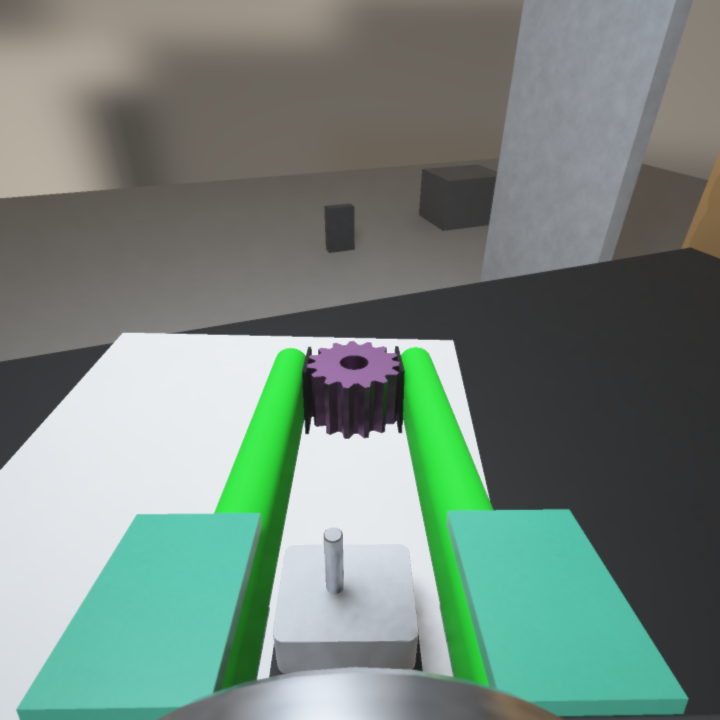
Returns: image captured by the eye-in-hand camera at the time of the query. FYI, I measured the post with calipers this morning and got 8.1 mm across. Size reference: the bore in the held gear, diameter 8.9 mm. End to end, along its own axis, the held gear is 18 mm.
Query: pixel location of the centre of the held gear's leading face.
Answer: [354, 410]
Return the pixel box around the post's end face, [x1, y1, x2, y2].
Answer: [324, 527, 341, 540]
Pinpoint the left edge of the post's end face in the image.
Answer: [324, 534]
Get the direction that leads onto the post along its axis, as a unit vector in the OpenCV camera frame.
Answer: [0.00, 0.87, 0.50]
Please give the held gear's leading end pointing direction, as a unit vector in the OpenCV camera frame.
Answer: [-0.01, 0.87, 0.50]
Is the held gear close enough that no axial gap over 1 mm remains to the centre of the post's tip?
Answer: No
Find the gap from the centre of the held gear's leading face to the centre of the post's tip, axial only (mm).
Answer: 67.0
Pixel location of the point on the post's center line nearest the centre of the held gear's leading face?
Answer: [327, 398]
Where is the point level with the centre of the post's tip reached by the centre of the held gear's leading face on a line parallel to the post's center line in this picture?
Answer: [354, 548]
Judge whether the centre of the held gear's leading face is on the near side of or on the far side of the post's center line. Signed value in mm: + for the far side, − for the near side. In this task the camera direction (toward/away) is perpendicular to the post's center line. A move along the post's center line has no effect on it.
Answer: -7.4
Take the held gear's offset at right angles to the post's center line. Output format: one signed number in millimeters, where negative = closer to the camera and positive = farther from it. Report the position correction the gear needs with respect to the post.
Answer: 7.4
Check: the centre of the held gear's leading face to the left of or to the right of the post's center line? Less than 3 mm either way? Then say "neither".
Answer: Right
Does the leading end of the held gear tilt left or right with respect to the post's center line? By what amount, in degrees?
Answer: 0°
